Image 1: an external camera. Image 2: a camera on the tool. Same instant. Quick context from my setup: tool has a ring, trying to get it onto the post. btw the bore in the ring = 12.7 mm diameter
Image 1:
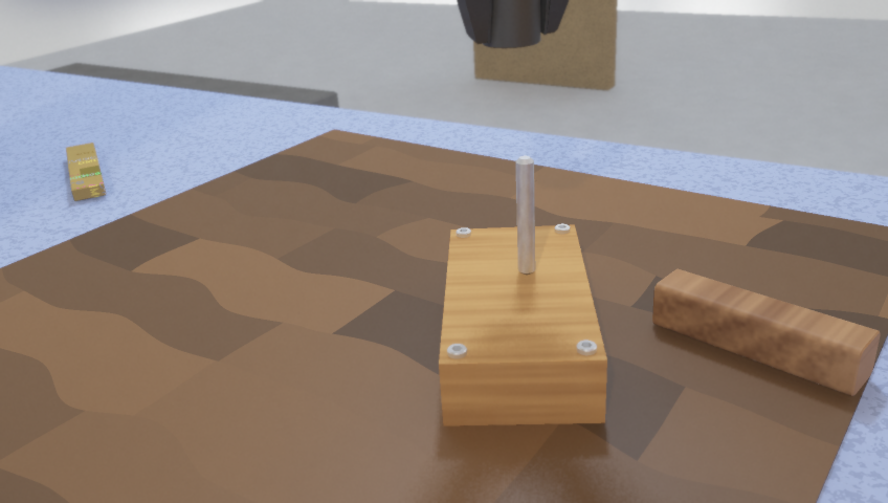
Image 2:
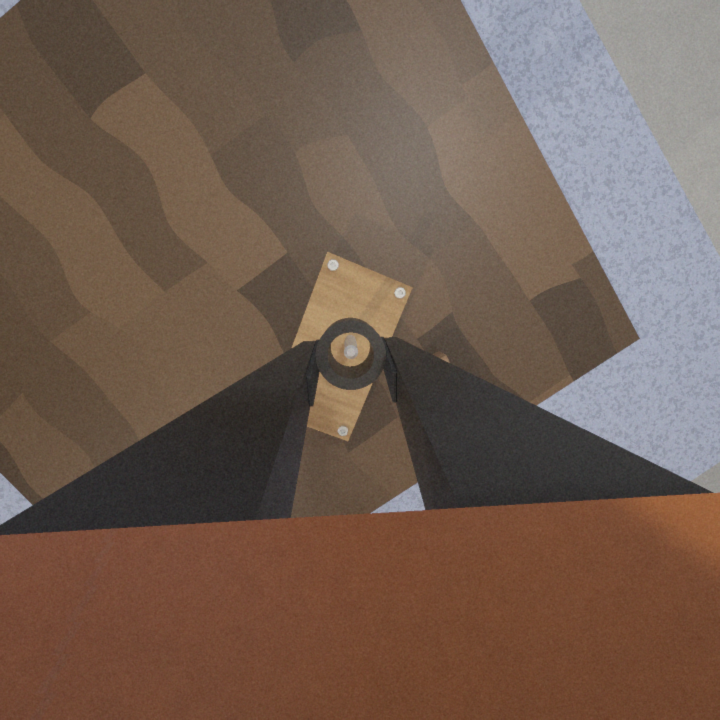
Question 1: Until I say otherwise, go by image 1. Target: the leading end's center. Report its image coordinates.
x=511, y=42
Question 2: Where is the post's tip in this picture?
x=524, y=157
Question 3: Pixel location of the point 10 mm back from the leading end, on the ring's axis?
x=510, y=10
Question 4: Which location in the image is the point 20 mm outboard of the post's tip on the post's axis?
x=523, y=99
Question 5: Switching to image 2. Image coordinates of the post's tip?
x=351, y=352
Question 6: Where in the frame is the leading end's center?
x=350, y=347
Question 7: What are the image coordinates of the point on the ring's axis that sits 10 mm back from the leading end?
x=350, y=351
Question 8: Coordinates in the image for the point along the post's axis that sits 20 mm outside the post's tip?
x=351, y=360
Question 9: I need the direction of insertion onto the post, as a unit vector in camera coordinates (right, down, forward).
[-0.03, -0.18, 0.98]
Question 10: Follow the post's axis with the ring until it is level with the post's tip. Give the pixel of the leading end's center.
x=349, y=334
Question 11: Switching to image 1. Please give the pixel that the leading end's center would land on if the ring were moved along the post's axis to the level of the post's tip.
x=514, y=151
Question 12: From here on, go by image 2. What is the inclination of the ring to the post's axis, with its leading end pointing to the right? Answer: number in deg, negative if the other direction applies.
0
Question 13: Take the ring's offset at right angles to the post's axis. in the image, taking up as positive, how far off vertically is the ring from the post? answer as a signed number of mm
+7.7 mm
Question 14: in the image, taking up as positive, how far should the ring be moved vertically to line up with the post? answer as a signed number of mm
-7.7 mm
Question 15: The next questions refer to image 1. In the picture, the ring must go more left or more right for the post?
More right
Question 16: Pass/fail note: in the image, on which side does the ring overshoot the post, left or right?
Left
